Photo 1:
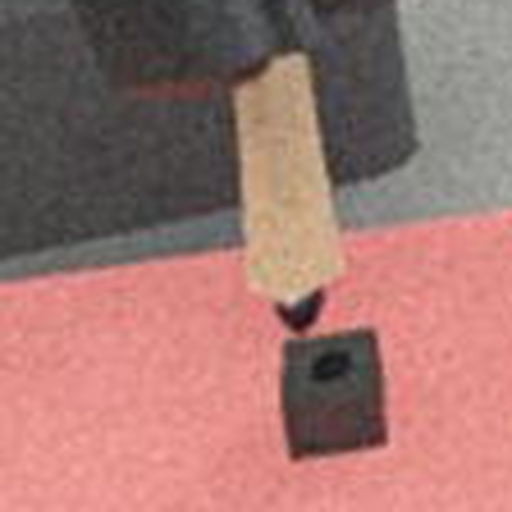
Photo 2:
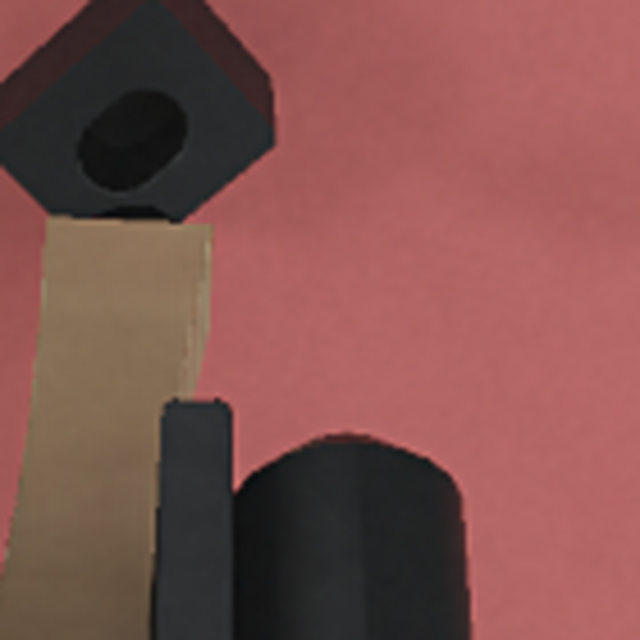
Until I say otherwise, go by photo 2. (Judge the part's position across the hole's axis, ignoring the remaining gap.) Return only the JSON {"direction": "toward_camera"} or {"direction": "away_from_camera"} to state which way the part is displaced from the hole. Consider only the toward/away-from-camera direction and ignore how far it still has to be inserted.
{"direction": "away_from_camera"}

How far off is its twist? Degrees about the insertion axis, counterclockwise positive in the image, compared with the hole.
-43

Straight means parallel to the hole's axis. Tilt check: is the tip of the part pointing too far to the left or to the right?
right

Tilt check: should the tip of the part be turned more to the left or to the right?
left

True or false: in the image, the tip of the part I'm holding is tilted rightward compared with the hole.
True
